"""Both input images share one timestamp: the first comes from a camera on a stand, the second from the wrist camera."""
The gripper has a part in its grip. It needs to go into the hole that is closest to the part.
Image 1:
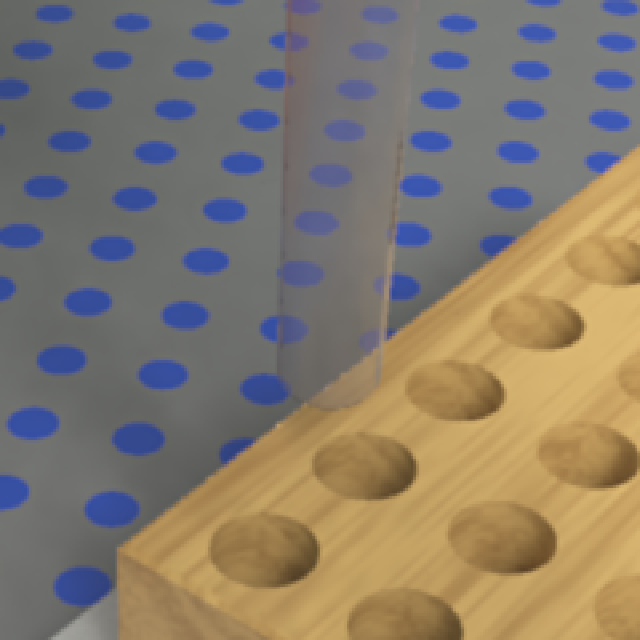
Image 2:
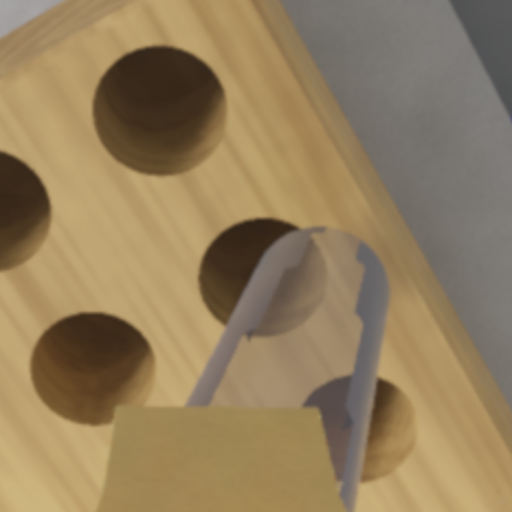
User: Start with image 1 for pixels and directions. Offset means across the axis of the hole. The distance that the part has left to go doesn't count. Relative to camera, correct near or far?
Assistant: Near
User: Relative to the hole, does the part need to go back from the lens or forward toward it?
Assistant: Forward toward the lens, 4.7 mm.
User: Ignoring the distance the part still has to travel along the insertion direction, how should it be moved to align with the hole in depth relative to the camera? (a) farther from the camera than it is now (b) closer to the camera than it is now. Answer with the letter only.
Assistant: b
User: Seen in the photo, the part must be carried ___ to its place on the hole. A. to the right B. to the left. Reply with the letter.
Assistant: A
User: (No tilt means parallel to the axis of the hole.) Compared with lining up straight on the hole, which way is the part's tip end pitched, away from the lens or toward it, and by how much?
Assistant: Away from the lens, 12.0°
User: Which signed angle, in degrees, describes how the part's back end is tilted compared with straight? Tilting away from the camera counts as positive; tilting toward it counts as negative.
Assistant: -12.0°
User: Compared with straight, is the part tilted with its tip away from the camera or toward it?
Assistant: It's tilted with its tip away from the camera.
